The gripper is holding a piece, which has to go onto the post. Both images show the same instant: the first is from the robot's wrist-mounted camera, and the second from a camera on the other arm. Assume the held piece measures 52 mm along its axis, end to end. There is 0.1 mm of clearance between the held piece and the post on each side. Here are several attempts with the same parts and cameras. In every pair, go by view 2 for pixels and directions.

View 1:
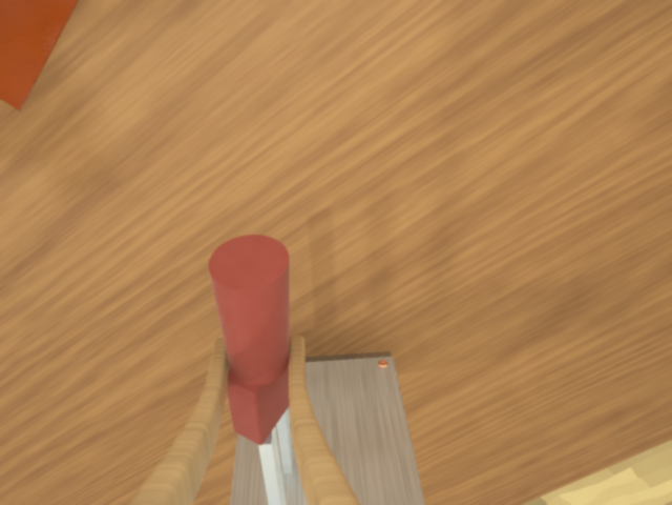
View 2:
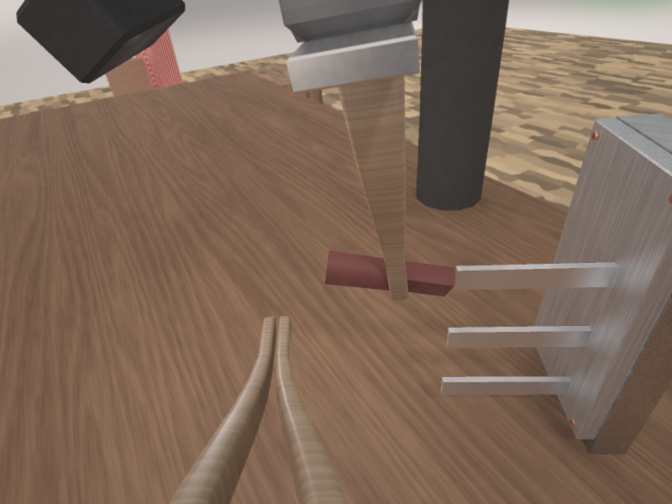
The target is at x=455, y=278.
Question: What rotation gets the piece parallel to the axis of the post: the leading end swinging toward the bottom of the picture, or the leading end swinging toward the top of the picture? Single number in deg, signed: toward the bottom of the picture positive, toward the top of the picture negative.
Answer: -9
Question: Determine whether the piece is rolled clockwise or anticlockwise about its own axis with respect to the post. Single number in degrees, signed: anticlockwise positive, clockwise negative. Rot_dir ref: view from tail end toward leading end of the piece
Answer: -32
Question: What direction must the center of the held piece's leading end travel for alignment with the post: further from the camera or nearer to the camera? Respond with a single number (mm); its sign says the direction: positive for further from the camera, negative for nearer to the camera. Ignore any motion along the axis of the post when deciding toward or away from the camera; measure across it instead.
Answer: -1
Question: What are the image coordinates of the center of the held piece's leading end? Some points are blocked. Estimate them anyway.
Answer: x=449, y=282
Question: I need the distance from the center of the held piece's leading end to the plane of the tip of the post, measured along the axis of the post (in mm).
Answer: 2

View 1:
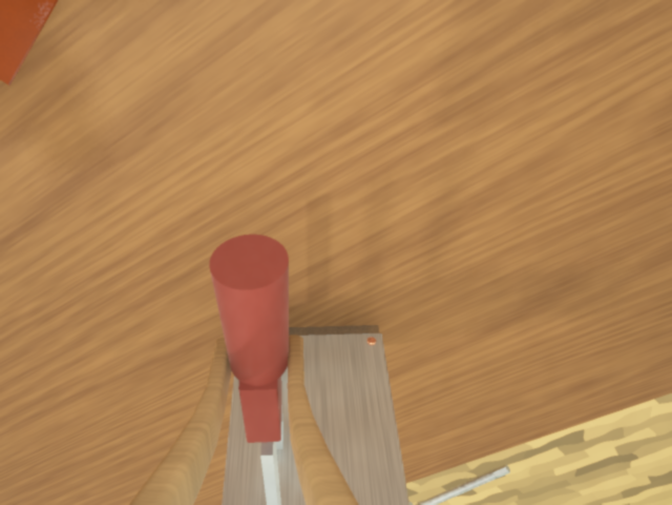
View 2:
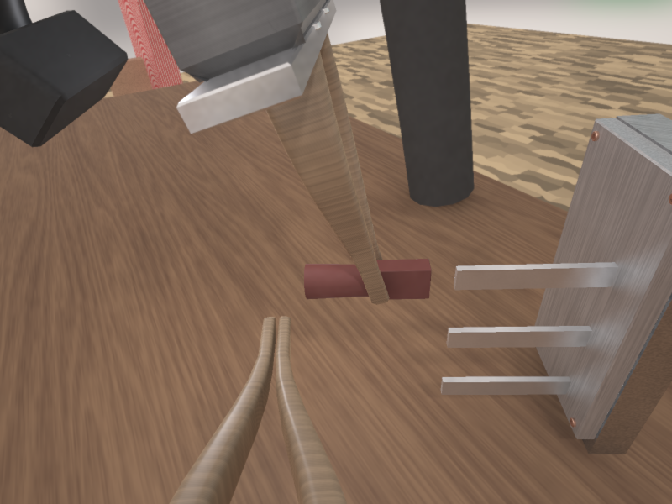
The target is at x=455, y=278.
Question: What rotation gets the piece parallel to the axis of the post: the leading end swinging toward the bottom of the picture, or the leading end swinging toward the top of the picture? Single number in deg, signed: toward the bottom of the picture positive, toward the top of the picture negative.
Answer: 0
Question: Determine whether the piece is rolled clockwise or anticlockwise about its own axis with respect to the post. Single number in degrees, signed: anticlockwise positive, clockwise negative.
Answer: 0
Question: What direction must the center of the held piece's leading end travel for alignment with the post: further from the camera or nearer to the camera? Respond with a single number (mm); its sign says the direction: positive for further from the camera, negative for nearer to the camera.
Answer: 0
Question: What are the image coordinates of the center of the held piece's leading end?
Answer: x=429, y=278
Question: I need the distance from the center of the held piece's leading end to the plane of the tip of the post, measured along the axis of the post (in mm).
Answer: 11

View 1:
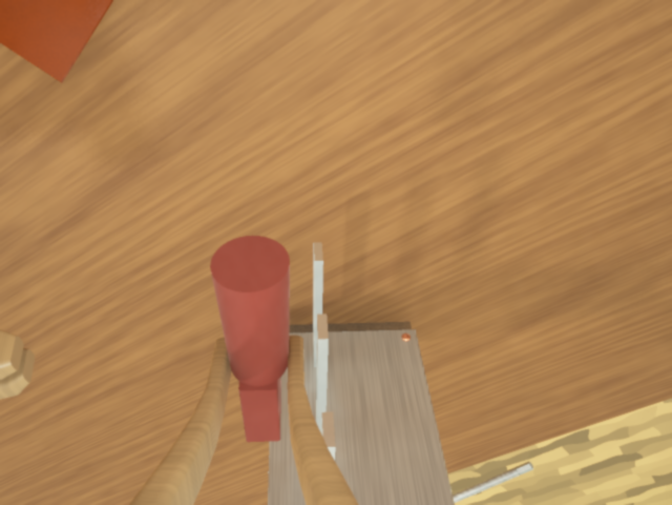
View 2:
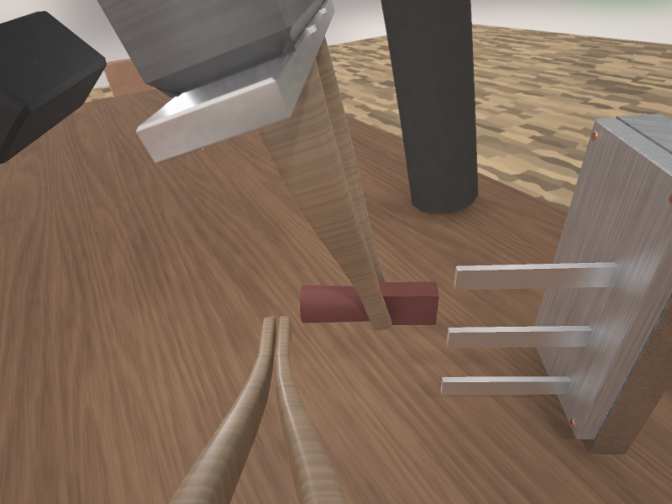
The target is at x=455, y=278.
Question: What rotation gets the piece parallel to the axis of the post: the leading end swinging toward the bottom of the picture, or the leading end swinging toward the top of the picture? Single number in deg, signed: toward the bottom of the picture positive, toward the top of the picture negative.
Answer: -1
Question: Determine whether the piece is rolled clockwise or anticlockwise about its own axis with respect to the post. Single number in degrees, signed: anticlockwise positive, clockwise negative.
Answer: 0
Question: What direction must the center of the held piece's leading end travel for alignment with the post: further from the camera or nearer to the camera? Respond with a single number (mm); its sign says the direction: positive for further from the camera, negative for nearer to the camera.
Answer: 13
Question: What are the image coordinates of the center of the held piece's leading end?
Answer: x=435, y=303
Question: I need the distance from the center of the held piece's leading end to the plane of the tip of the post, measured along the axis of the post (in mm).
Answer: 10

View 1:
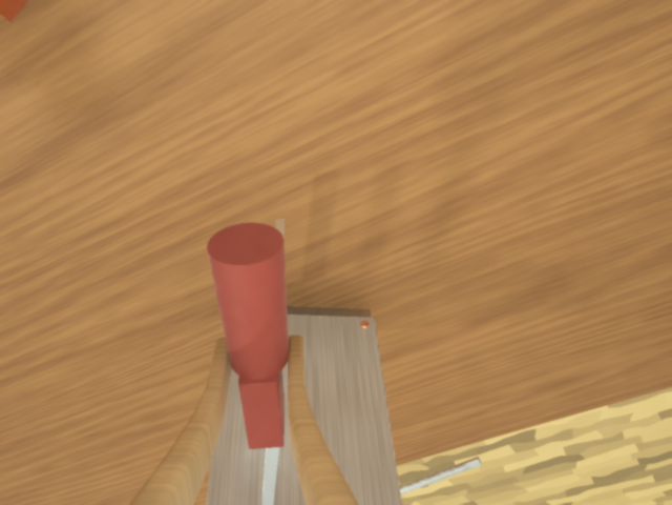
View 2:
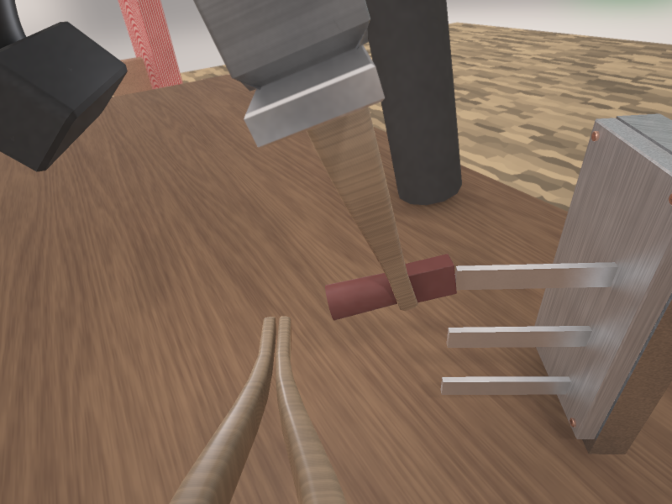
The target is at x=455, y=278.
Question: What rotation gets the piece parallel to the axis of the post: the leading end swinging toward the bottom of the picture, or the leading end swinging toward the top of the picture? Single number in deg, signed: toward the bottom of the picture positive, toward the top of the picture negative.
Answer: 12
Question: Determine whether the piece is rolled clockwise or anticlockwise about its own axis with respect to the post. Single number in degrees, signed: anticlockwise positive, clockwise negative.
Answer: 0
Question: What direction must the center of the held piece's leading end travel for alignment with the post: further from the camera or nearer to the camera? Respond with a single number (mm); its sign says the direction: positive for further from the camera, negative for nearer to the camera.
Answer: 4
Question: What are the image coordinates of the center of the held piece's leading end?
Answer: x=452, y=273
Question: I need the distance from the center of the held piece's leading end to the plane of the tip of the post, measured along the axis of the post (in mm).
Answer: 2

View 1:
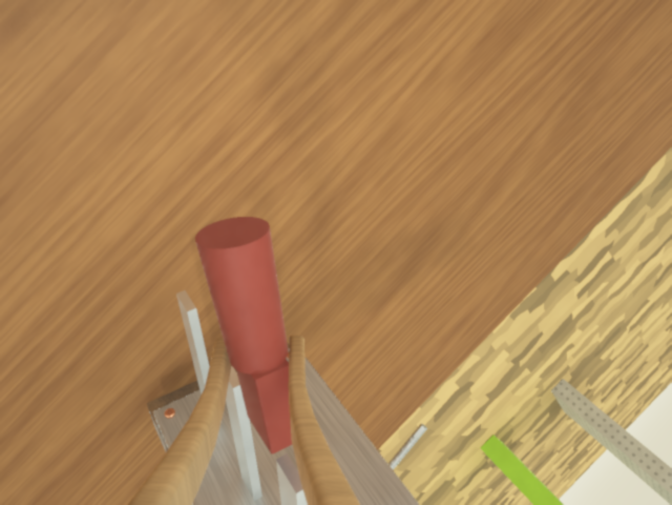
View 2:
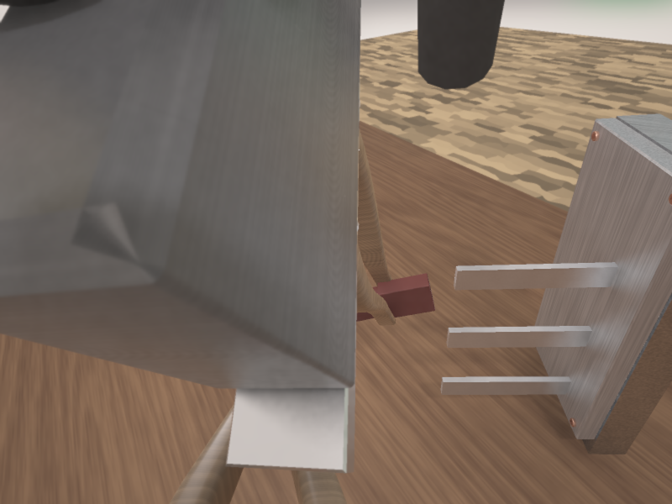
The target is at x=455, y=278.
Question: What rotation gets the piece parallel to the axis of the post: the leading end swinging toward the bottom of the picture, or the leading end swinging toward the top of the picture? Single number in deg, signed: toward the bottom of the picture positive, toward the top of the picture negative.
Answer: 9
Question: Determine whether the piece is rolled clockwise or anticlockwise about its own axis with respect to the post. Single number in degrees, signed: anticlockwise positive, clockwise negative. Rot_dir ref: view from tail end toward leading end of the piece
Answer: -2
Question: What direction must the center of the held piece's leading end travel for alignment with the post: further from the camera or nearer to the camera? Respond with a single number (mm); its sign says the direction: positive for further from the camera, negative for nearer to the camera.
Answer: -5
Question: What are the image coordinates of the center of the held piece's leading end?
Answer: x=431, y=292
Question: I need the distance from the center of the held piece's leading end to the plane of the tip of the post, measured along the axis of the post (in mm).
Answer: 9
